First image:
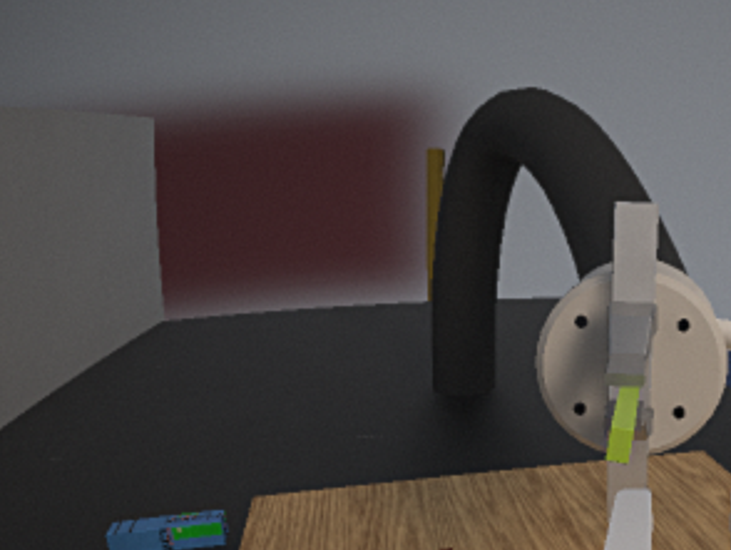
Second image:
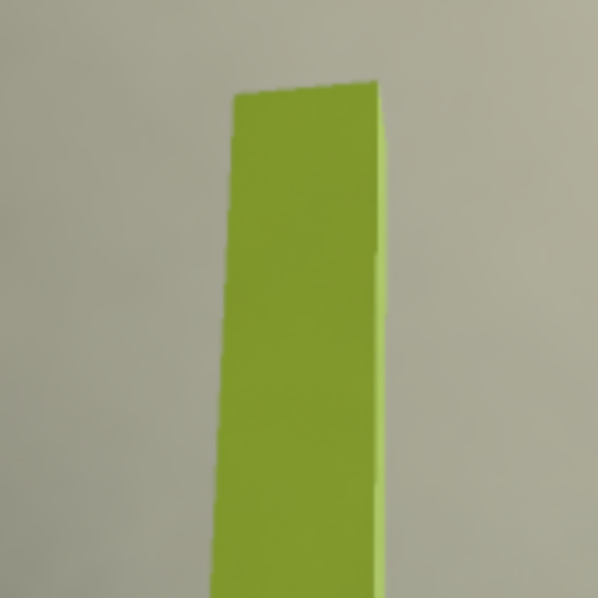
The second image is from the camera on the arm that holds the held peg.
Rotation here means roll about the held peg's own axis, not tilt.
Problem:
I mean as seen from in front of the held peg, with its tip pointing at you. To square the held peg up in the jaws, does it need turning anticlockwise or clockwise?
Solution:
Anticlockwise
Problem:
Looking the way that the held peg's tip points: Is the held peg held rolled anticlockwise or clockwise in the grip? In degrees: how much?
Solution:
Anticlockwise, 8°
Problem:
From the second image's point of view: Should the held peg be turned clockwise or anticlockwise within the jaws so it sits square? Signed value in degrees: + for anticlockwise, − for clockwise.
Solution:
-8
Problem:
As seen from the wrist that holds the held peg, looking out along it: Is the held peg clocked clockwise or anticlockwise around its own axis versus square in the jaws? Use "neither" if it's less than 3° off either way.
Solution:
Anticlockwise
